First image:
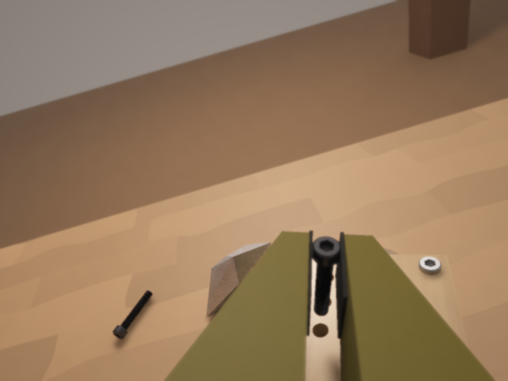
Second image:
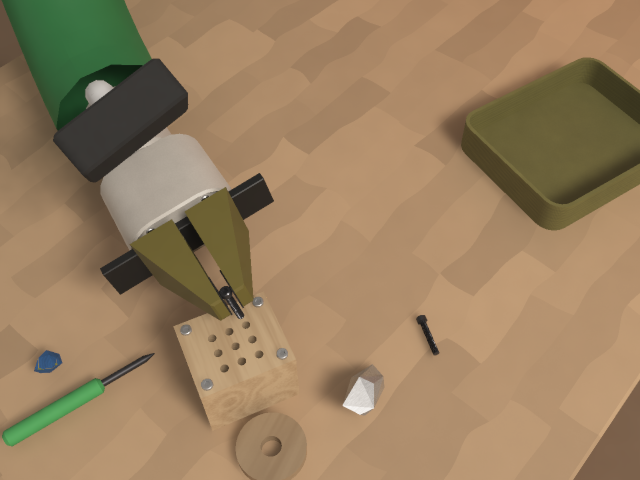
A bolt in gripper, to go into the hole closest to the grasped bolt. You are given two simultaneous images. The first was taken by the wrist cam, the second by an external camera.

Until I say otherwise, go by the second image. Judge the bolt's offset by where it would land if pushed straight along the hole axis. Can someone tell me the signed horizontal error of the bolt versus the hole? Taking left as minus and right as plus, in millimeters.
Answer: -2 mm

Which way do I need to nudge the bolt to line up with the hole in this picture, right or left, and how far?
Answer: Right, 2 mm

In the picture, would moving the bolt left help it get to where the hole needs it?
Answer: No

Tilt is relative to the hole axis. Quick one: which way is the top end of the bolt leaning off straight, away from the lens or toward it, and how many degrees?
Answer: Away from the lens, 3°

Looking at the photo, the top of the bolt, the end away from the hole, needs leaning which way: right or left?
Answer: right

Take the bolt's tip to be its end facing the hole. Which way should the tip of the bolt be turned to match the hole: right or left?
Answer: Left
